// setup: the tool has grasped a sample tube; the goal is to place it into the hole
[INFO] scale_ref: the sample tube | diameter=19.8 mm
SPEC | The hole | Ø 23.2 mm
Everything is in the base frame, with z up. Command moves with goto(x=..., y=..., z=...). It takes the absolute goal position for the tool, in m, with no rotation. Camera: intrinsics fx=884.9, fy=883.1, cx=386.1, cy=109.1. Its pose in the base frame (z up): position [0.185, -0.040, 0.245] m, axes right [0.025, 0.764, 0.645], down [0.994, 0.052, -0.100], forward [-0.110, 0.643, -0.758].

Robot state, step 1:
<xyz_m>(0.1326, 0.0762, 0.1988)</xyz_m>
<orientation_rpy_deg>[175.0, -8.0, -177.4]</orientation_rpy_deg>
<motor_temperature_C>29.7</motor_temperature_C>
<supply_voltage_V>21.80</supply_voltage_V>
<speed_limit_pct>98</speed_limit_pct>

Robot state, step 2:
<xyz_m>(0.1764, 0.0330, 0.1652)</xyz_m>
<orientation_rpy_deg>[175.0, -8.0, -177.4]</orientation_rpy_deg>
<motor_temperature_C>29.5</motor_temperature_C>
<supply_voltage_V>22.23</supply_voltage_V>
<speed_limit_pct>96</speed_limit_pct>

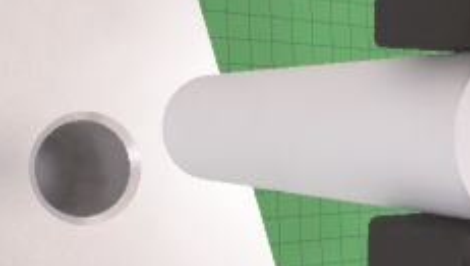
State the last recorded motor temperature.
29.5 C

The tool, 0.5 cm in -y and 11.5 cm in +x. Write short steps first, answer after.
Now at (0.1764, 0.0330, 0.1652)
Move by (0.1150, -0.0050, 0.0000)
x: 0.1764 + 0.1150 = 0.2914
y: 0.0330 - 0.0050 = 0.0280
z: 0.1652 + 0.0000 = 0.1652
=> goto(x=0.2914, y=0.0280, z=0.1652)

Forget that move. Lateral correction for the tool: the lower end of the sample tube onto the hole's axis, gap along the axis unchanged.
goto(x=0.1811, y=0.0325, z=0.1652)

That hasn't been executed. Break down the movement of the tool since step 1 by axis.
(0.0438, -0.0432, -0.0336)
